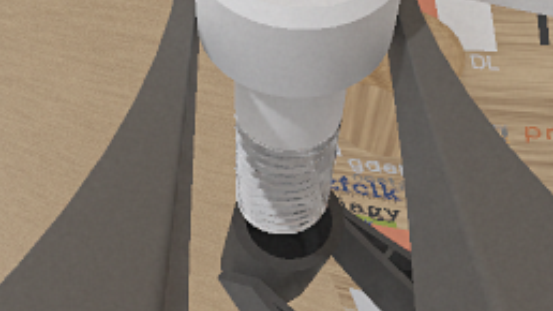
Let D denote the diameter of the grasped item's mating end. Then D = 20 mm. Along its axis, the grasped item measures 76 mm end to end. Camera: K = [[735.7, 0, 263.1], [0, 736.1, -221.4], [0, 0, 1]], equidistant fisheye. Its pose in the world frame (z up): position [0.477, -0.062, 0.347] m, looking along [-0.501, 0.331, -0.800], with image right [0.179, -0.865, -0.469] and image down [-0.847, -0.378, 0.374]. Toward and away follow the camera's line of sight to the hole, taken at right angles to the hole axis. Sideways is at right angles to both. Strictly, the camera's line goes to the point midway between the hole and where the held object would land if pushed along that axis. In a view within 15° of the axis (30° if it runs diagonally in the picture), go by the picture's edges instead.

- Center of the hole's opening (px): [289, 219]
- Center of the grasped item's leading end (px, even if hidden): [282, 196]
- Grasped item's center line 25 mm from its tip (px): [286, 136]
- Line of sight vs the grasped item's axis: 29°
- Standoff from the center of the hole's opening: 23.2 mm
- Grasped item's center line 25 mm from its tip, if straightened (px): [300, 152]
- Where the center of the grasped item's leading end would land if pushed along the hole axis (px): [268, 228]
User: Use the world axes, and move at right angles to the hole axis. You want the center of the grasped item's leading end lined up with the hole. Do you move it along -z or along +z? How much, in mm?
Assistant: 4.6 mm -z
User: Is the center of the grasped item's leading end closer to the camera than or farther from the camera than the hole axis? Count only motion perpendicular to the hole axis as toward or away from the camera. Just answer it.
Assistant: Closer
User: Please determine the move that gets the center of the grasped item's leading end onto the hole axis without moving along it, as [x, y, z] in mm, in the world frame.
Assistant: [0.6, -3.1, -4.6]
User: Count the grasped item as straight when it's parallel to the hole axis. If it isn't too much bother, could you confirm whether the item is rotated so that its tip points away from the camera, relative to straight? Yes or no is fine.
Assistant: No
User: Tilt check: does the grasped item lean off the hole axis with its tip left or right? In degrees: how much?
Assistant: 8° right
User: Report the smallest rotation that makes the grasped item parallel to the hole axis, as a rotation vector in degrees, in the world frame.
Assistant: [1, -4, -9]
